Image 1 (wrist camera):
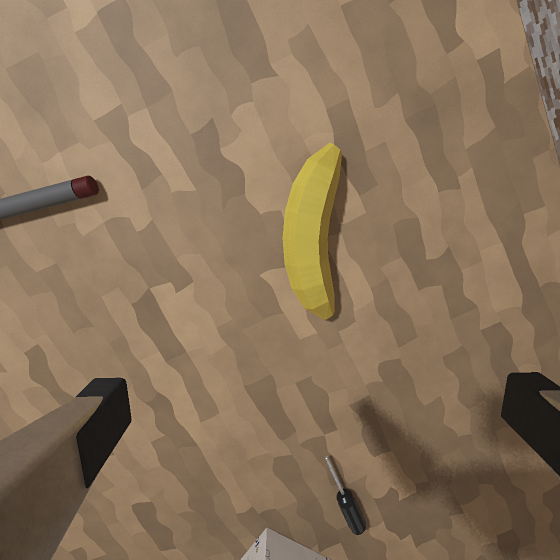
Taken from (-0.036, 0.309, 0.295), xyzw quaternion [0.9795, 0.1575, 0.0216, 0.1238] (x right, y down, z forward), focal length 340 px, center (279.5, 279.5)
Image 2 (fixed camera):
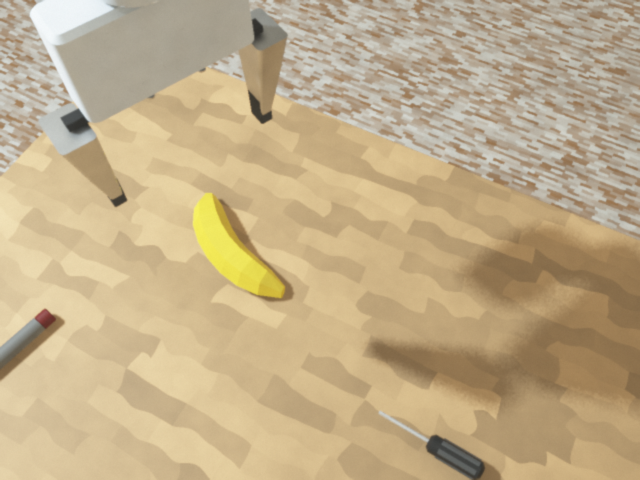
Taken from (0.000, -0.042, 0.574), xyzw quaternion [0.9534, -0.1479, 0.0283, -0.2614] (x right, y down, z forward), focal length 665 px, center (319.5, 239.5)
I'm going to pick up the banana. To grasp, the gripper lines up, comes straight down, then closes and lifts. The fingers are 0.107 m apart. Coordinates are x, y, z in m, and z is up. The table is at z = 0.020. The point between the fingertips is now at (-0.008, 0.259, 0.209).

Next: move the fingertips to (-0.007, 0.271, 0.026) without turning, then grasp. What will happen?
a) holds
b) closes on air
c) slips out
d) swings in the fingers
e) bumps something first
a

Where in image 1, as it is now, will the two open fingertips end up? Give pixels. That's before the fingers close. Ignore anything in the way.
(231, 251) and (365, 250)
